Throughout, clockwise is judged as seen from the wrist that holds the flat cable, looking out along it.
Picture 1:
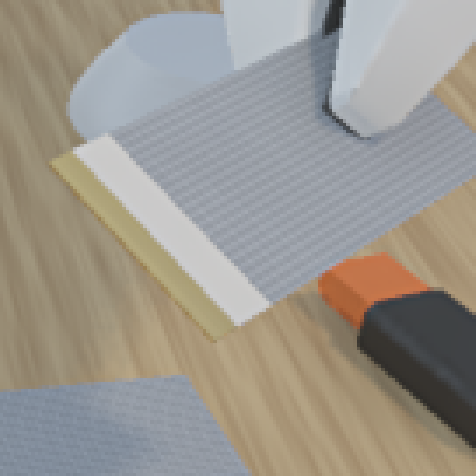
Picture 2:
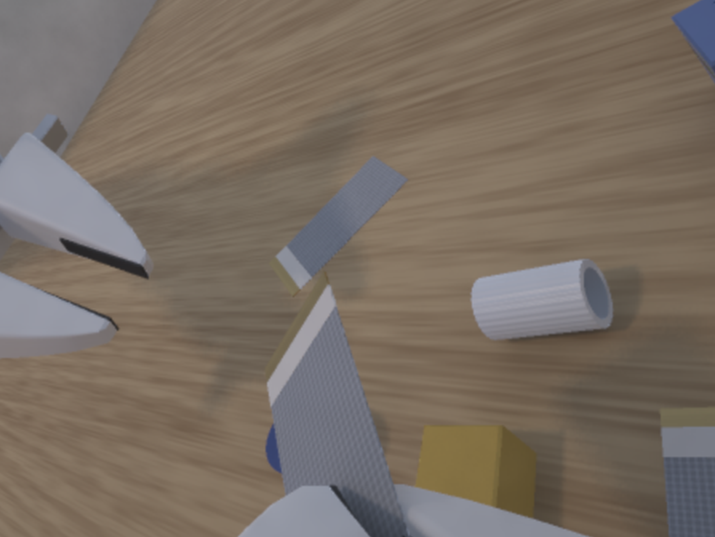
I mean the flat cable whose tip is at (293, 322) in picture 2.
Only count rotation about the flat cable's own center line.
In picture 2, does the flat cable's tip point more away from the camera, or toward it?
Away
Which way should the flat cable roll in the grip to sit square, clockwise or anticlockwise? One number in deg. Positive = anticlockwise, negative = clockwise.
+21.3
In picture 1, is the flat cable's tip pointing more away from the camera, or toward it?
Toward
